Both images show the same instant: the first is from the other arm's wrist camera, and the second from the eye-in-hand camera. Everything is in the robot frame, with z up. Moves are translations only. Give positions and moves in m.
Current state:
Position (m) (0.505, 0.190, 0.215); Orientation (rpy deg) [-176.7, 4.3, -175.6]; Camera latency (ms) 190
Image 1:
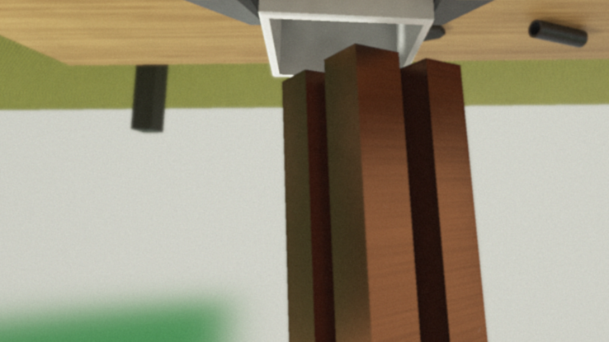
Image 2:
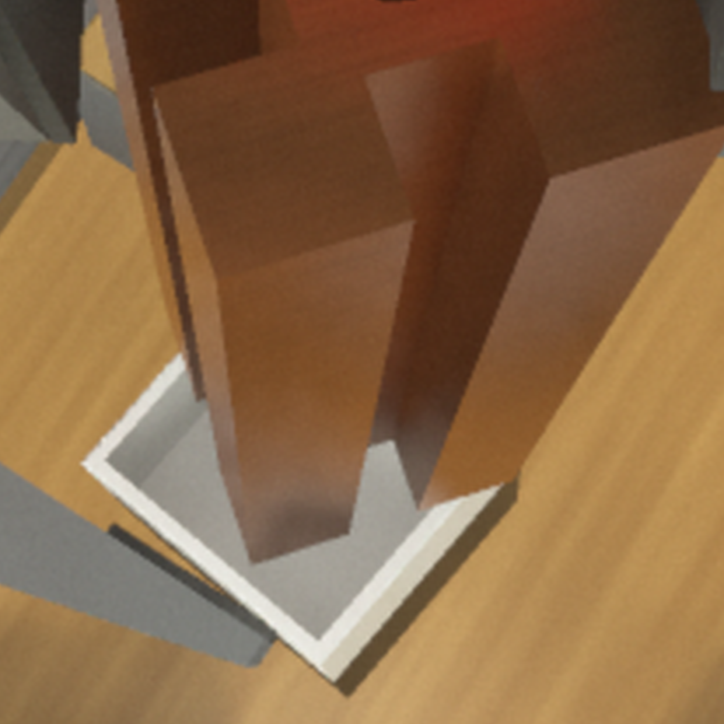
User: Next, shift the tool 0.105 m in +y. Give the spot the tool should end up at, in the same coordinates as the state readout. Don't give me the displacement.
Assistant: (0.505, 0.295, 0.215)
